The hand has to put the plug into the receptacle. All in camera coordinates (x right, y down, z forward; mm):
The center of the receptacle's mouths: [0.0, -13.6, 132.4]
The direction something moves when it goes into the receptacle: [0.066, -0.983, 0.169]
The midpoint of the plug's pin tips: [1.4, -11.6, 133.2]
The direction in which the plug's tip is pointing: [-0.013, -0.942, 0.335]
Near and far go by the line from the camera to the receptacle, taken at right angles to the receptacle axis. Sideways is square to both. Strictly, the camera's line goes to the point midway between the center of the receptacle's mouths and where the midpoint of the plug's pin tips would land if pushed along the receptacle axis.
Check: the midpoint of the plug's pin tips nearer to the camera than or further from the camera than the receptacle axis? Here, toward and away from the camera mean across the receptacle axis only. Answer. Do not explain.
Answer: Further
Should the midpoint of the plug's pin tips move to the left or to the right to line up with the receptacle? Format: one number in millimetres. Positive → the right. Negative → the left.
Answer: -2
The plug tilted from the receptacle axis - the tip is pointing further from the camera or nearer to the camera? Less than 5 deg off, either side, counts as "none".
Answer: Further
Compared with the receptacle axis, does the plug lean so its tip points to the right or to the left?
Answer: Left
